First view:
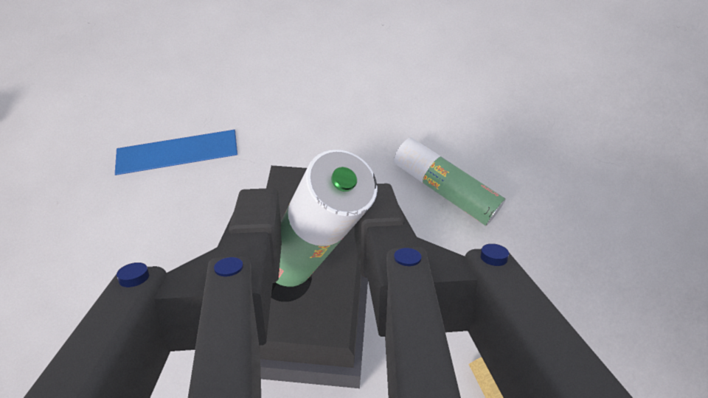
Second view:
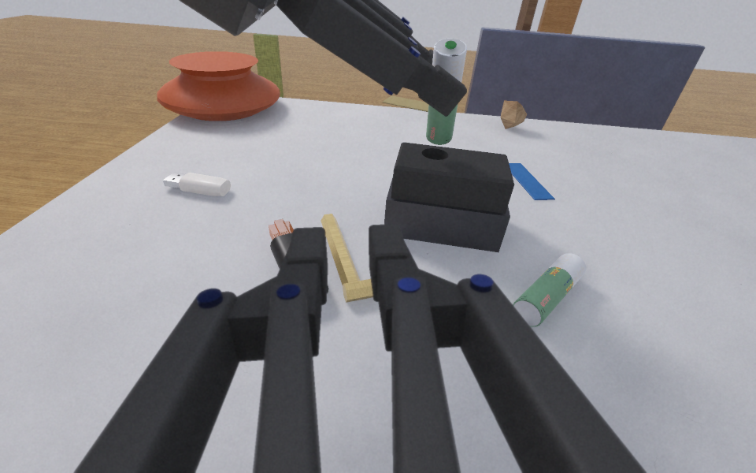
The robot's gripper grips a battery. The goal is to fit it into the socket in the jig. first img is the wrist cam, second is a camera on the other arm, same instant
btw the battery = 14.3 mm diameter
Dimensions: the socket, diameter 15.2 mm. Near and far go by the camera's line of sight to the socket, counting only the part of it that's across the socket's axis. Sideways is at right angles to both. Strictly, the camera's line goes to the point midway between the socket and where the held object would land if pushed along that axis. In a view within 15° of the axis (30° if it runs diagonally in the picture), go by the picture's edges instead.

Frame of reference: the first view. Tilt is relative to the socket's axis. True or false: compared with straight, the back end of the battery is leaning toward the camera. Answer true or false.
true
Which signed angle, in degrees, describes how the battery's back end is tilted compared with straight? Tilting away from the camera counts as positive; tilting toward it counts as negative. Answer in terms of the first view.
-11°
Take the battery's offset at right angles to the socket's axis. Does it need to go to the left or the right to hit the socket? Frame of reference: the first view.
left
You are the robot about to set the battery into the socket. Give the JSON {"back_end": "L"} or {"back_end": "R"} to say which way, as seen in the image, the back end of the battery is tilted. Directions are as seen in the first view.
{"back_end": "R"}
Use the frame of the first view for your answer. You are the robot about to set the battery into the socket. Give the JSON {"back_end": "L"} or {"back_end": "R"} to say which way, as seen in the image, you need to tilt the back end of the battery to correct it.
{"back_end": "L"}
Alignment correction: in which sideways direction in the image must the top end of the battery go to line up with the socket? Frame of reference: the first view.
Left
